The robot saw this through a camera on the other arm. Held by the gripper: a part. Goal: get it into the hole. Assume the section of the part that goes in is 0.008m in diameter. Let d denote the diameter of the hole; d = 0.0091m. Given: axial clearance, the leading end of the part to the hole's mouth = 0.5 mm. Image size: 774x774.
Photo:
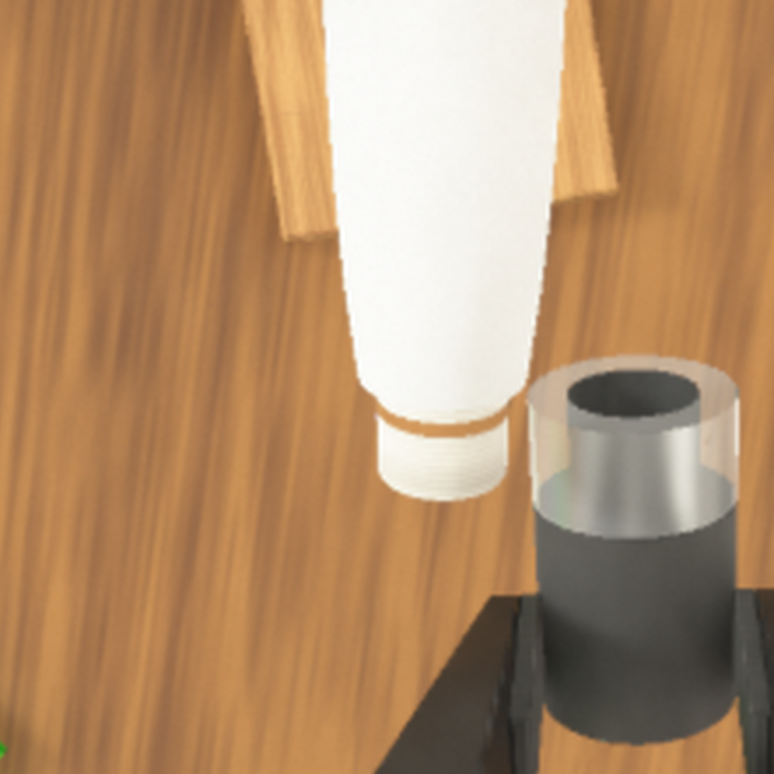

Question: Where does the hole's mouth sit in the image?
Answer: (633, 392)
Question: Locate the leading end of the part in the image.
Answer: (442, 471)
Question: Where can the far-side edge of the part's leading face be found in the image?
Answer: (444, 442)
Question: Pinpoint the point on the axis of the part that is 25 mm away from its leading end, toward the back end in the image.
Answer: (444, 66)
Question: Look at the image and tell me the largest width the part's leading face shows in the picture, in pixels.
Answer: 128 px
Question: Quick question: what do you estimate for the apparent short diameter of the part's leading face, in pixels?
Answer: 59 px
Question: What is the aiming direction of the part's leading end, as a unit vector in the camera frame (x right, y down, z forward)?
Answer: [-0.05, 0.83, 0.56]
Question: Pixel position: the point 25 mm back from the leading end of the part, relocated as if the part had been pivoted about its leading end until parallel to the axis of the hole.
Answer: (412, 58)
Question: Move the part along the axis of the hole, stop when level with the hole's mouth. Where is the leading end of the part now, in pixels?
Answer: (443, 479)
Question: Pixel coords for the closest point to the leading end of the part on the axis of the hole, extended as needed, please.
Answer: (632, 385)
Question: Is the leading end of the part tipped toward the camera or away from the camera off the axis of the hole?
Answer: Away
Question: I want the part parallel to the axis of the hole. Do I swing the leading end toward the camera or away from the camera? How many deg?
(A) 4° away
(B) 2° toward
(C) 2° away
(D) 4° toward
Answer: D
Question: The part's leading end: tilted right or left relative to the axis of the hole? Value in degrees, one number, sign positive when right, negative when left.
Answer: -4
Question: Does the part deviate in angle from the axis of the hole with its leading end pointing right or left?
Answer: Left
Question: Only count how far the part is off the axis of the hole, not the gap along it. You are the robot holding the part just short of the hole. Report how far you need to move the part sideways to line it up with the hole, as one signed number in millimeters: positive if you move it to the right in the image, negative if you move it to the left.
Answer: +12.6 mm
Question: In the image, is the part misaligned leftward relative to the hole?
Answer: Yes
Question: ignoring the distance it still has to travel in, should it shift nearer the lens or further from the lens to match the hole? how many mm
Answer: further from the lens, 13.3 mm
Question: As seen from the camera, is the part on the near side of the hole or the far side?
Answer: near
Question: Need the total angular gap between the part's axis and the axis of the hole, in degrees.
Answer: 6°
